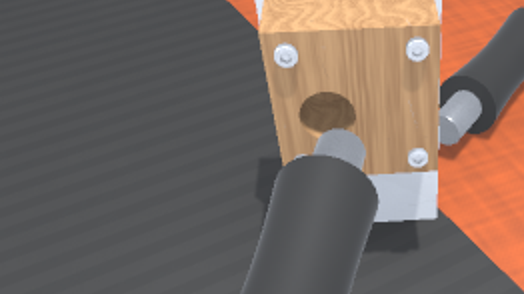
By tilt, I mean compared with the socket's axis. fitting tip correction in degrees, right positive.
-11
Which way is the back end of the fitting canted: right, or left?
It's canted left.
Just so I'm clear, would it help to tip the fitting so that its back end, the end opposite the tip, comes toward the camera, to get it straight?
Yes
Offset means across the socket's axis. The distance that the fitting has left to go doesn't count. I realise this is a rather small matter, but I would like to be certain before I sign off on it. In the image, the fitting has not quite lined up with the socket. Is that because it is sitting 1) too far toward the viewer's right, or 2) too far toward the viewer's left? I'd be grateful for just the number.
1
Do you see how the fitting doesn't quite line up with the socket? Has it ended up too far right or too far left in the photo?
It's ended up too far right.
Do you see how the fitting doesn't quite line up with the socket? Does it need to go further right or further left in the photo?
It needs to go further left.
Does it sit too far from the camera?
Yes.
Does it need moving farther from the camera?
No.
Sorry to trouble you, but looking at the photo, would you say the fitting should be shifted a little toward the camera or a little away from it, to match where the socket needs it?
toward
